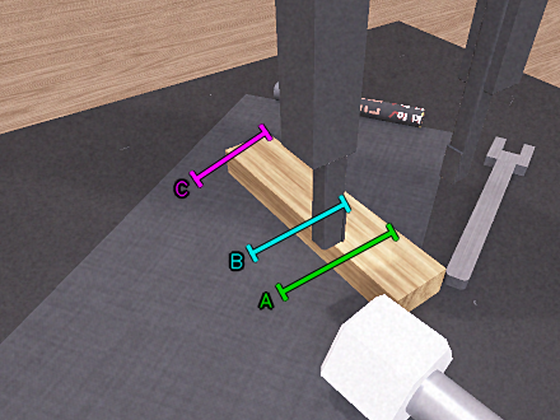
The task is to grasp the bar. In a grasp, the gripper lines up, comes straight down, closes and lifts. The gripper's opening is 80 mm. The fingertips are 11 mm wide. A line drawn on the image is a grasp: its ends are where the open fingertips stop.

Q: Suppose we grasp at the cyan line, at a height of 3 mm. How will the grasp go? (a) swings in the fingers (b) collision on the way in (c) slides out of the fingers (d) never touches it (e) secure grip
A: e
